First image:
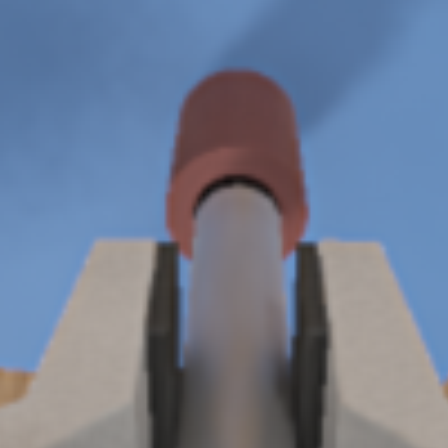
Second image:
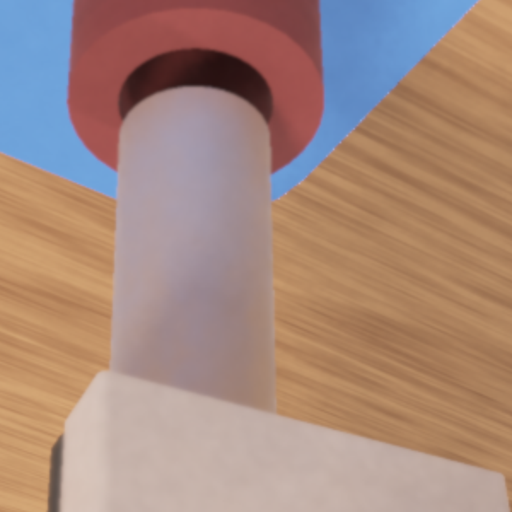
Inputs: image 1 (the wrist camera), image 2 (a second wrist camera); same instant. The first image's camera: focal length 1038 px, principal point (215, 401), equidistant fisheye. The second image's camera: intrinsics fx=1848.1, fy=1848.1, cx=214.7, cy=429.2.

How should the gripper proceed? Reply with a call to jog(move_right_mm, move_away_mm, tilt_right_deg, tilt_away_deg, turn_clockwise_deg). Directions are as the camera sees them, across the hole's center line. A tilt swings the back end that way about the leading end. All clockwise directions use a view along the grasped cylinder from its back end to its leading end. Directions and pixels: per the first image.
jog(-0.1, 0.0, 0, 0, 0)
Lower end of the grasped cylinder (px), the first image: (237, 225)
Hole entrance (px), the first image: (236, 214)
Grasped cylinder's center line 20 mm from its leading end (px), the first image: (237, 316)
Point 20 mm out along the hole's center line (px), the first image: (235, 300)
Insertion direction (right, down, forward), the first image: [0.02, -0.58, 0.81]
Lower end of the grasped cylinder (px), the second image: (194, 141)
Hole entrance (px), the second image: (195, 105)
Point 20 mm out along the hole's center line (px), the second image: (193, 354)
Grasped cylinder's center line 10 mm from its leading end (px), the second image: (193, 262)
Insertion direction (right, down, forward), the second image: [0.00, -0.82, 0.57]
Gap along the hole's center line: 3 mm
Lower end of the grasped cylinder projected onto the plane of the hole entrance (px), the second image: (194, 106)
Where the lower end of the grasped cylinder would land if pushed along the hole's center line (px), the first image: (237, 214)
